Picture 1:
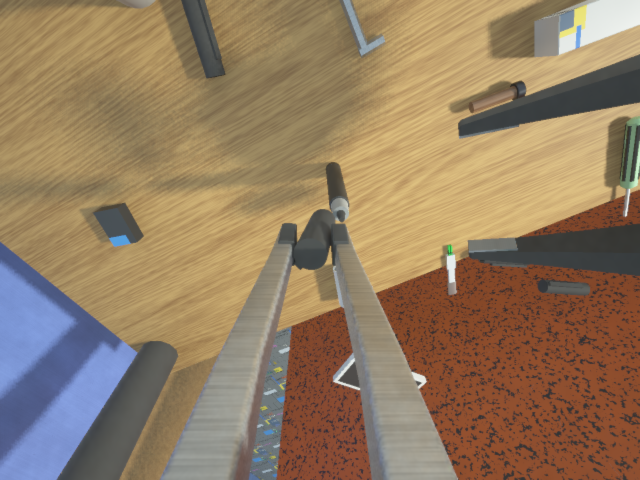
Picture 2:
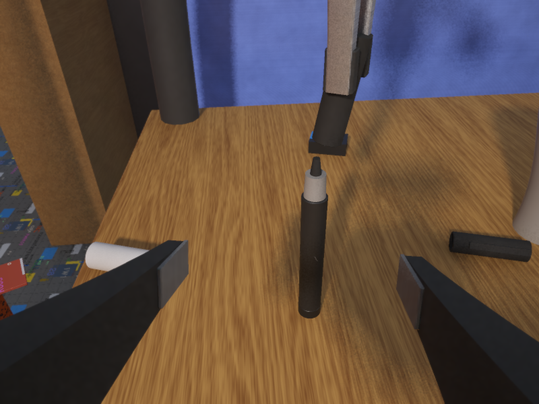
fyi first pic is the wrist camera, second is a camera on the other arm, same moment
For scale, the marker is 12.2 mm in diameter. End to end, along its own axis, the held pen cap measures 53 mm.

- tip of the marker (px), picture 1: (341, 219)
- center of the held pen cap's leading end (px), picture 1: (323, 221)
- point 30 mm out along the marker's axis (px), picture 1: (345, 243)
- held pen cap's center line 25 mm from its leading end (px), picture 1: (318, 234)
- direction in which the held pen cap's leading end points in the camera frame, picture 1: [0.12, -0.35, 0.93]
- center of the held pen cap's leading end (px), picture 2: (326, 140)
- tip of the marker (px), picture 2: (316, 158)
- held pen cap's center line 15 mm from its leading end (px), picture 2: (334, 113)
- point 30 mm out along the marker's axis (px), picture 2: (319, 101)
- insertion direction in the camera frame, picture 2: [0.02, 0.82, 0.57]
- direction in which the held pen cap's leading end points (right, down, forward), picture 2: [-0.17, 0.84, 0.52]
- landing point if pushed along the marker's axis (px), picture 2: (326, 148)
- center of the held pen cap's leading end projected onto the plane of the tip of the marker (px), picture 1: (322, 218)
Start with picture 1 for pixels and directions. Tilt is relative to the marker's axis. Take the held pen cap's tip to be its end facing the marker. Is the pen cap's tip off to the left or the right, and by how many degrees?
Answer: The right, 6°
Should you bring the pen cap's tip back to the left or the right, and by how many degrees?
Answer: The left, 6°
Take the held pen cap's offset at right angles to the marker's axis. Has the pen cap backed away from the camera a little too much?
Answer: No
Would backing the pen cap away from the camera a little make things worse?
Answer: No
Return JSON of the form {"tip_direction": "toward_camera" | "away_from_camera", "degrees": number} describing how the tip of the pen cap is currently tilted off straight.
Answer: {"tip_direction": "away_from_camera", "degrees": 10}
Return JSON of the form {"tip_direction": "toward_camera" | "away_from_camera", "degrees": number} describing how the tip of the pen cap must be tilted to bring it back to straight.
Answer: {"tip_direction": "toward_camera", "degrees": 10}
